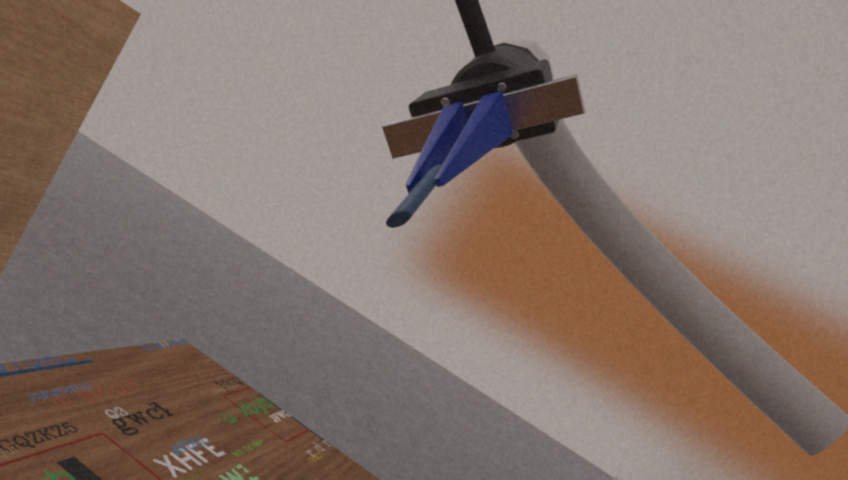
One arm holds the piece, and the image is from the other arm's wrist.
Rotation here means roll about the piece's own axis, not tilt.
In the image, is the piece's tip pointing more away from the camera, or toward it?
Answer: toward
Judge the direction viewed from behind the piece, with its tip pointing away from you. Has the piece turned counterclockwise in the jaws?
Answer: no
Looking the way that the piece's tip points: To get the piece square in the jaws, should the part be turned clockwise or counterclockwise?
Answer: counterclockwise
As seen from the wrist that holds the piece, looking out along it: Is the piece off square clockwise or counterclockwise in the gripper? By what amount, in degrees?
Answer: 16 deg clockwise
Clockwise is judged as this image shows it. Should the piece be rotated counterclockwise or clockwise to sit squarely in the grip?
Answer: clockwise
